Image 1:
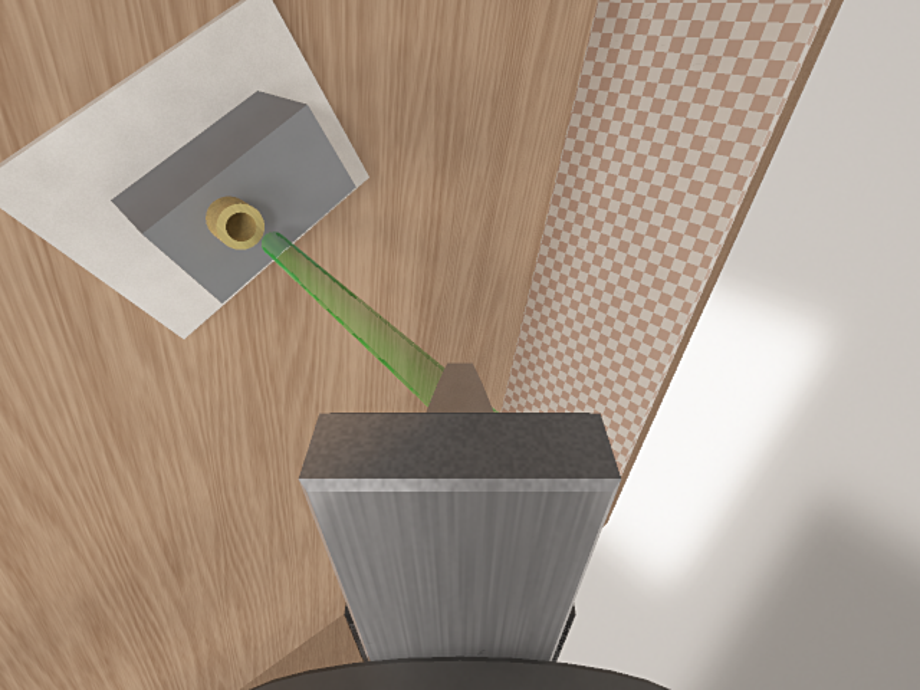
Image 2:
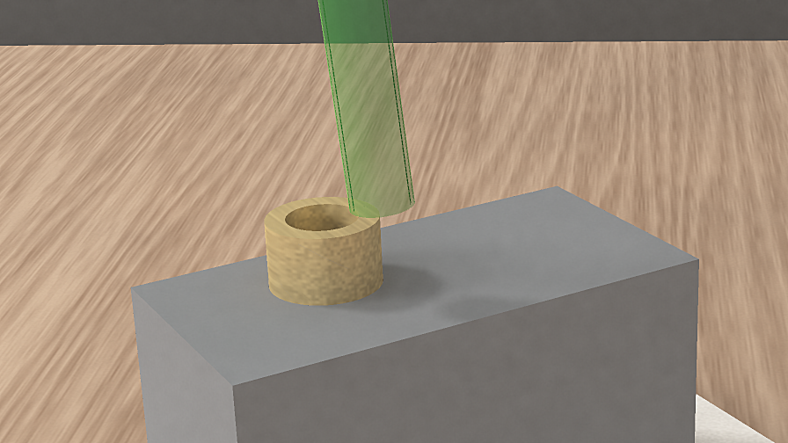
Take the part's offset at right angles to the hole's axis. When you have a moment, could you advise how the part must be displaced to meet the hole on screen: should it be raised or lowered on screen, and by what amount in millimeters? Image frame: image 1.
Raised, 8.7 mm

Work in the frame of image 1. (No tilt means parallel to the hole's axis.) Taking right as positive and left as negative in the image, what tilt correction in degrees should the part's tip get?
-5°

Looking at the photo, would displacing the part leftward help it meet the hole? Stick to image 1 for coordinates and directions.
Yes

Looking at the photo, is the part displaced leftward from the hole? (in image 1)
No

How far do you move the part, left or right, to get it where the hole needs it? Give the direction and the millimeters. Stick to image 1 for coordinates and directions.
9.5 mm left
